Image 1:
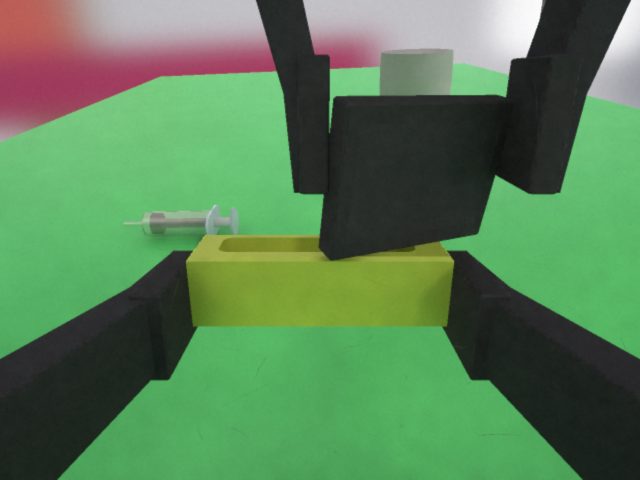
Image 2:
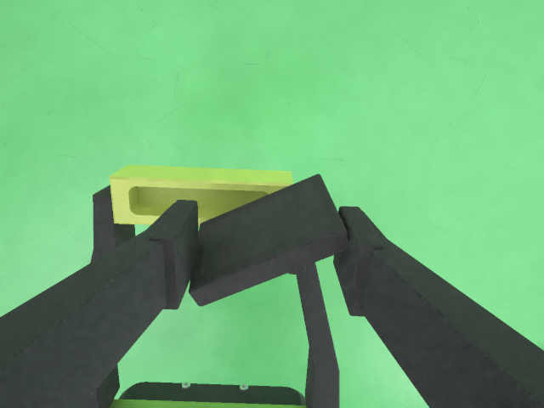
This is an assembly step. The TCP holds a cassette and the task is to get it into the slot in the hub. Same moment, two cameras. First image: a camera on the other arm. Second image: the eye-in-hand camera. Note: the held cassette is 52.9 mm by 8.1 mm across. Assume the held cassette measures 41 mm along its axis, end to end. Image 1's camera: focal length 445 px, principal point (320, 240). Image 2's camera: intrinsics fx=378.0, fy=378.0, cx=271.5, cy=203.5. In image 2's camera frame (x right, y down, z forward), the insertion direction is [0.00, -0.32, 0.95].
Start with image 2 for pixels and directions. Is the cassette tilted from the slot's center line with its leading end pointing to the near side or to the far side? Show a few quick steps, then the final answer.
Leading end at (262, 206)
30 mm back along its center line: (266, 249)
If it were straight, that would be at (259, 236)
The difference has a component of 10.8 px to the far side
At about 2.77 px/mm, that's 10.8 / 2.77 = 3.9 mm
Its tail end leans asin(3.9 / 30) = 7° that way, so its leading end points to the near side
Answer: Near side

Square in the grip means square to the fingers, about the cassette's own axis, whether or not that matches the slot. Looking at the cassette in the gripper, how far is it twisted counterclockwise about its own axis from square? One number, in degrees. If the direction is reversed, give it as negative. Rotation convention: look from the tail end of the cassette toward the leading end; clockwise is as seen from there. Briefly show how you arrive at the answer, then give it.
Across its leading end, its midline runs from (204, 230) to (321, 181)
Square in the fingers, that would run from (197, 206) to (325, 206)
So it's rolled about 26° counterclockwise
Answer: 26

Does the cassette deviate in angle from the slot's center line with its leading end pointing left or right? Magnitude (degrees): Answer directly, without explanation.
8° left

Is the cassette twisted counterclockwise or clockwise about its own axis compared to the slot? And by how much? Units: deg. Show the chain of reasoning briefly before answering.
Across its leading end, its midline runs from (204, 230) to (321, 181)
Matched to the slot, that would run from (197, 206) to (324, 206)
So it's rolled about 26° counterclockwise
Answer: 26° counterclockwise
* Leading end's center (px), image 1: (403, 241)
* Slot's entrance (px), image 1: (317, 244)
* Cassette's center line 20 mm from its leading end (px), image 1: (415, 177)
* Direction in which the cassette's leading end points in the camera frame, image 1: [-0.09, 0.87, 0.48]
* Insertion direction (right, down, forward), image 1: [0.00, 0.94, 0.34]
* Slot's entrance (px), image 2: (199, 203)
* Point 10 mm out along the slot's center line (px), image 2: (194, 211)
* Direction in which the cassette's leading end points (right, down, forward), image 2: [-0.08, -0.47, 0.88]
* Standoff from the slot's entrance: 1.0 mm
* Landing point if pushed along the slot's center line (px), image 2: (262, 205)
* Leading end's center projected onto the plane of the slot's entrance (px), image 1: (402, 244)
